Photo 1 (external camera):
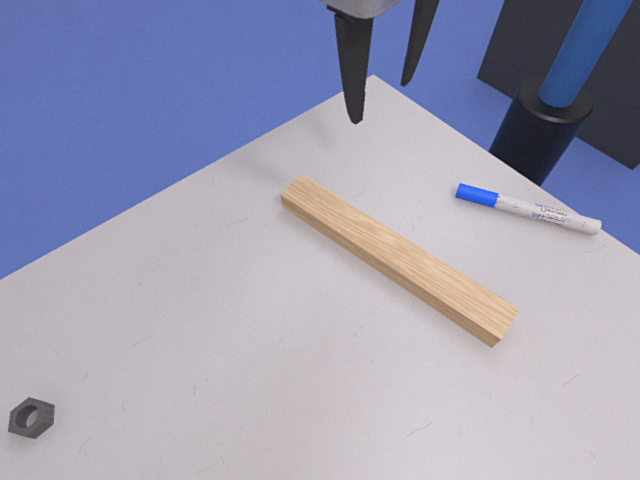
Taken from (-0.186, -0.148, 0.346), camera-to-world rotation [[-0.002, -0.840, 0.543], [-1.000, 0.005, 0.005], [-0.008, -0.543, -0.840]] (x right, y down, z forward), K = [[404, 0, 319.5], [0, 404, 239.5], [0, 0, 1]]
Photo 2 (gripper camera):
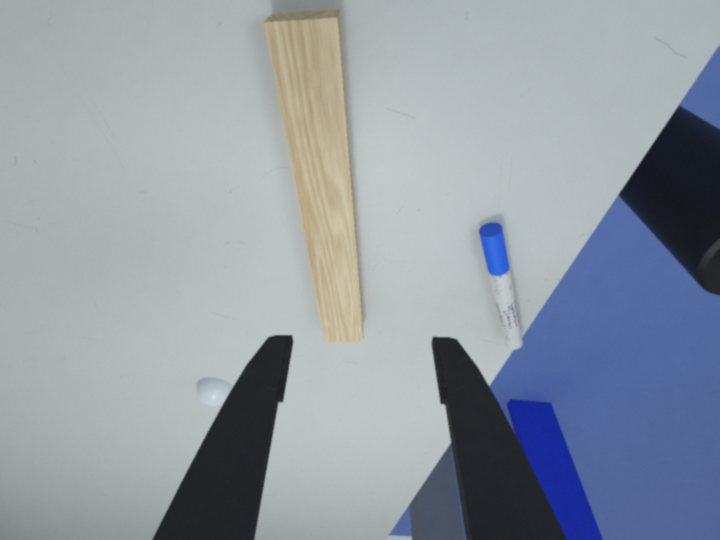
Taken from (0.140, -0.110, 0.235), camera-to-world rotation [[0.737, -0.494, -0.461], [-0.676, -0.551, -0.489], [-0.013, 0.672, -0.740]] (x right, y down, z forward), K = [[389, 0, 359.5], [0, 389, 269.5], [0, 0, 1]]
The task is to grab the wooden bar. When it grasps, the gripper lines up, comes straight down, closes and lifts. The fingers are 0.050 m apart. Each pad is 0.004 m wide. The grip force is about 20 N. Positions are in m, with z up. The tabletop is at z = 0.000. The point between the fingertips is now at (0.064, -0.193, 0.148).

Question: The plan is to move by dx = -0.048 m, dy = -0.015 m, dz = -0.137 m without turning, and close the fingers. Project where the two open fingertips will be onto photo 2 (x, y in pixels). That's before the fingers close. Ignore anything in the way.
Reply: (291, 218) and (363, 219)

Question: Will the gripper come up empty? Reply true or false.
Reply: false

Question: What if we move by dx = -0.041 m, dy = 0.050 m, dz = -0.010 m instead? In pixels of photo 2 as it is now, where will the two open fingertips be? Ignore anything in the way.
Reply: (118, 299) and (255, 300)

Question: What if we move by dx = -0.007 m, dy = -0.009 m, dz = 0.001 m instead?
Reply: (298, 357) and (430, 359)
